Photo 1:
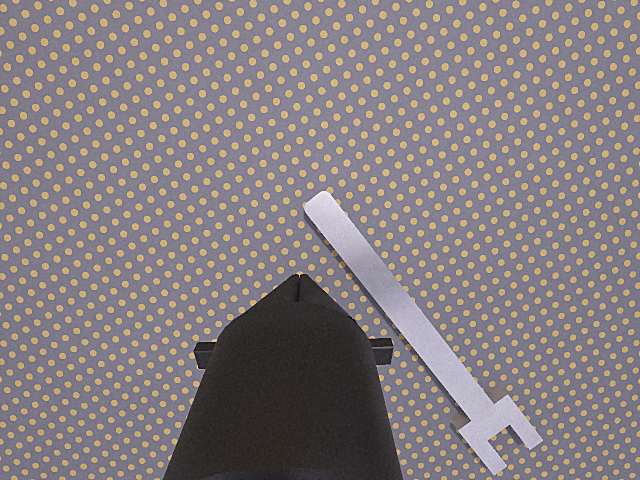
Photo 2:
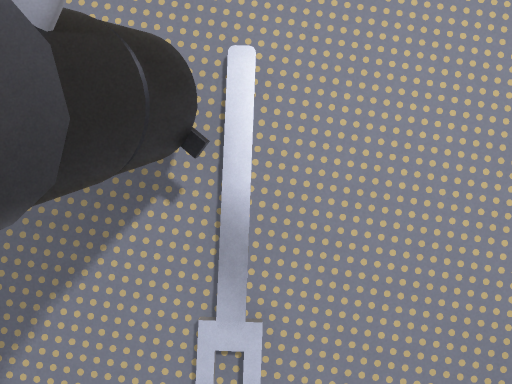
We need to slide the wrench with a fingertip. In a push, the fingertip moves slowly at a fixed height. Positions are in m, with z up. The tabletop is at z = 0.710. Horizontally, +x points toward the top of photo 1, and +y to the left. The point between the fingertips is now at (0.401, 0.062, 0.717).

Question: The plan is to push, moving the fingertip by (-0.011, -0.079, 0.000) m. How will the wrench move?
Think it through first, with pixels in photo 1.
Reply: The push goes from (300, 280) to (420, 295).
In photo 1, it goes mostly right.
The center of mass is at (427, 343).
The push's line passes above the center of mass.
Pushing right, above the center of mass, turns it clockwise.
Answer: It slides, and turns clockwise by about 15° (seen from above).

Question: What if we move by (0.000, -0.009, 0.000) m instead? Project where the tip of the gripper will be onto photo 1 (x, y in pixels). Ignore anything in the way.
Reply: (313, 280)

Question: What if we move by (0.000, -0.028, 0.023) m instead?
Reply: (346, 289)
